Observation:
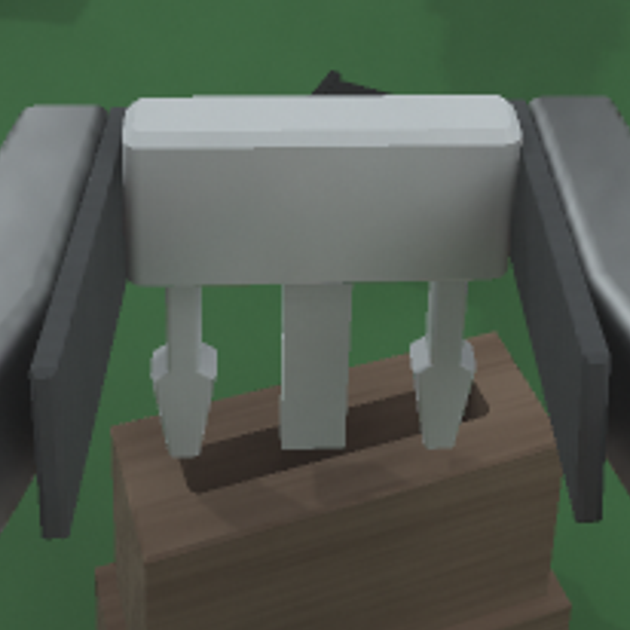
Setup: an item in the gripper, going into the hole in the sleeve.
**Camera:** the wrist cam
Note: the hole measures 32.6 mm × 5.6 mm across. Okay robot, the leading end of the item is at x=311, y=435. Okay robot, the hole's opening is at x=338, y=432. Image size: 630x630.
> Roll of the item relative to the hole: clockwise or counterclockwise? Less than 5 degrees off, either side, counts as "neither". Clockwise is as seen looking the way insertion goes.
clockwise
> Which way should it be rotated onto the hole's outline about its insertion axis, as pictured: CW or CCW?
CCW
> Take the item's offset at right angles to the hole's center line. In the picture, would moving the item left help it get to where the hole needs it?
No
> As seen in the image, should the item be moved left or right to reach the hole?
Right
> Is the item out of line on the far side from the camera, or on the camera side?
On the camera side, 3.7 mm.
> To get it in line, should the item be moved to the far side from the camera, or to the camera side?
To the far side from the camera, 3.7 mm.
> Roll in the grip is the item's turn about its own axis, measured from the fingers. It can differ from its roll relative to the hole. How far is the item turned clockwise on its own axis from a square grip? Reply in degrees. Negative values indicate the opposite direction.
-2
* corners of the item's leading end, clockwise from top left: x=170, y=422, x=449, y=414, x=454, y=448, x=167, y=457
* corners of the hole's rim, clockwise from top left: x=176, y=451, x=471, y=375, x=493, y=414, x=189, y=496
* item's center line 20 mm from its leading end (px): x=317, y=274
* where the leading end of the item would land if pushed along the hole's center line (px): x=310, y=461
